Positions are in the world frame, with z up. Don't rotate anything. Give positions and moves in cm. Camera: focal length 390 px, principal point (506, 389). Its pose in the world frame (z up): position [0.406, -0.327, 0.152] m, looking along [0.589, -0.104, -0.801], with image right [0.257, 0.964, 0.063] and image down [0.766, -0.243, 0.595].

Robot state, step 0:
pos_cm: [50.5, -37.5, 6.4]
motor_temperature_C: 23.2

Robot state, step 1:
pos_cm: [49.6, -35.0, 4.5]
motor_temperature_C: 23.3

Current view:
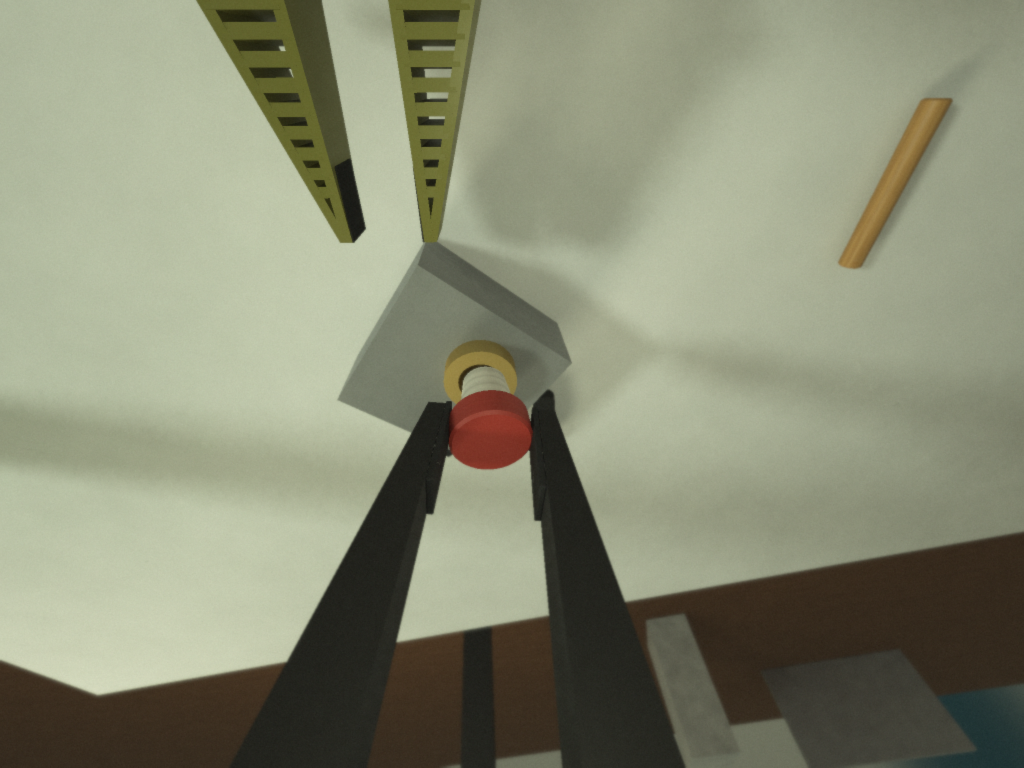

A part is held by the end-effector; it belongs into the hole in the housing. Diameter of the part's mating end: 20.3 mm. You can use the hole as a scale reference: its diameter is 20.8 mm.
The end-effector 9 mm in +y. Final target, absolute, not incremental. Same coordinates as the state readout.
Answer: [49.6, -34.1, 4.5]

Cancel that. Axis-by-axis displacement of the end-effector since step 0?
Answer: [-0.9, 2.5, -1.9]
